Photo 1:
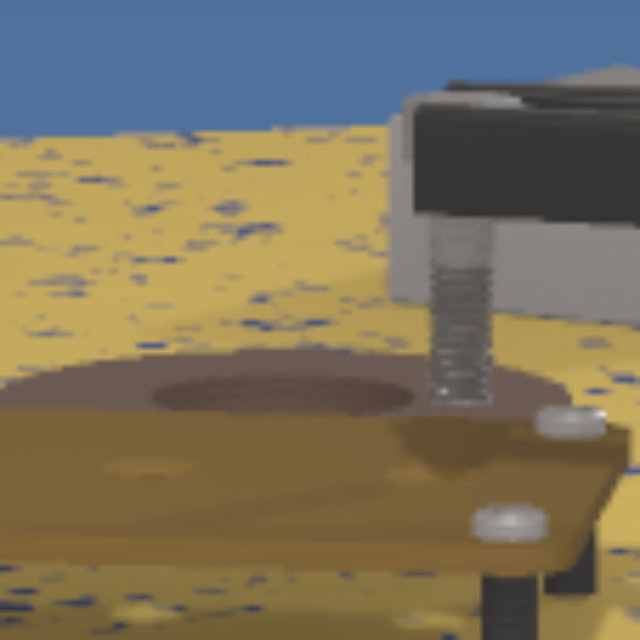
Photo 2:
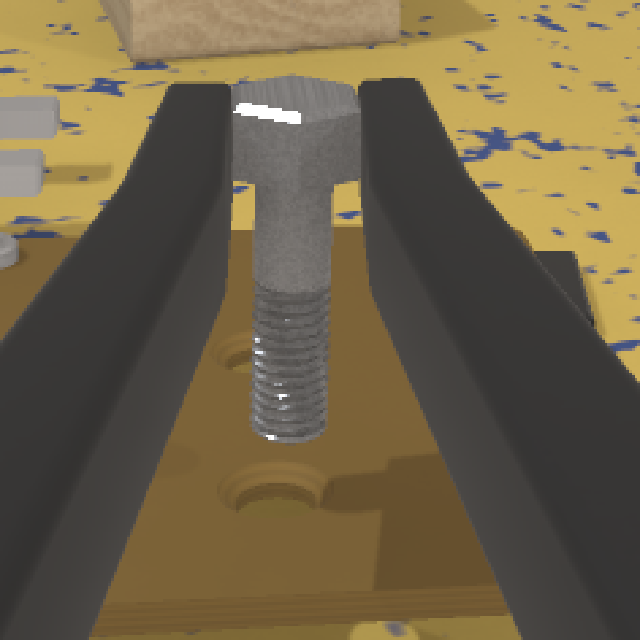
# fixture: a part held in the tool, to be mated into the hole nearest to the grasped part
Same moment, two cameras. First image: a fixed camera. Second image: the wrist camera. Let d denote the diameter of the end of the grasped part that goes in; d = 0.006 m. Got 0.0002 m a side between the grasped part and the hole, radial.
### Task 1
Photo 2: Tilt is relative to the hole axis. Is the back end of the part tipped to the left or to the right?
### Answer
right
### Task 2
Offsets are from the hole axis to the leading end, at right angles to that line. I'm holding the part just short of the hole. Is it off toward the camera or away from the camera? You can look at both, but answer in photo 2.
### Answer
It's off toward the camera.
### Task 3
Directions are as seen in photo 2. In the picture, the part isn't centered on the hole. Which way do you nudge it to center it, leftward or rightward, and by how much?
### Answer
Leftward, 1 mm
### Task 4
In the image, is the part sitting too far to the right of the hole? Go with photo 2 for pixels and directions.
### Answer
Yes
